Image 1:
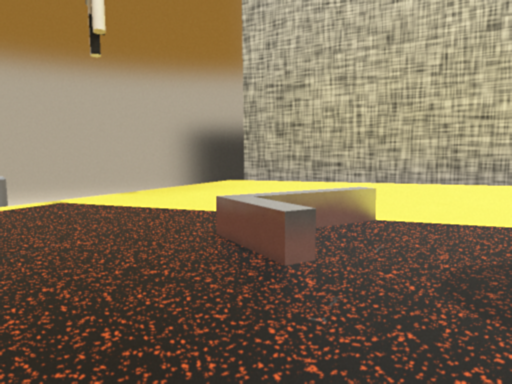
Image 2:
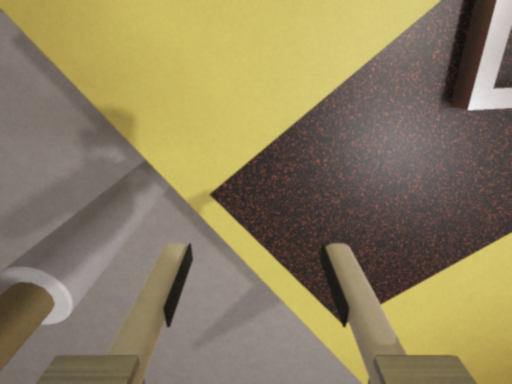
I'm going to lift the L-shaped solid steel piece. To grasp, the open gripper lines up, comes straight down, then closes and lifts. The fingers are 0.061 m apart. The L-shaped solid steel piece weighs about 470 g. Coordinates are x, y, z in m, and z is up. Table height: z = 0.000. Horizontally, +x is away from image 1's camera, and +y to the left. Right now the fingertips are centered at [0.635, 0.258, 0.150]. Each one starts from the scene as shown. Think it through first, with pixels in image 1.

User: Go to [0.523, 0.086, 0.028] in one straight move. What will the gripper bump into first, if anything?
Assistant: Path of the gripper's tip: [97, 44] to [296, 182]
Height above the table: 0.150 m to 0.028 m
Nothing is in the way.
Answer: Nothing

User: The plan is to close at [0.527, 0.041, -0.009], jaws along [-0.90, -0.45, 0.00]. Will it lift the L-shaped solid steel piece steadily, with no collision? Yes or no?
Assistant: Open fingertips: [332, 228] and [398, 245]
Their height above the table: -0.009 m
Way in: a finger hits the table at [394, 233].
Answer: No

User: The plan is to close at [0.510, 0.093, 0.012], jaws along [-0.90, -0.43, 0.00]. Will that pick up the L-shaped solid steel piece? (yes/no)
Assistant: Open fingertips: [264, 203] and [315, 216]
Their height above the table: 0.012 m
Way in: clear.
The fingers overlap it by 0.010 m from their tips.
Width at the pads: 0.015 m
Once gripped, the pads press on it head-on.
Weight: about 470 g
Center of mass: [293, 213], 0.012 m horizontally from the middle of where it's gripped
The pads can hold that.
Answer: yes
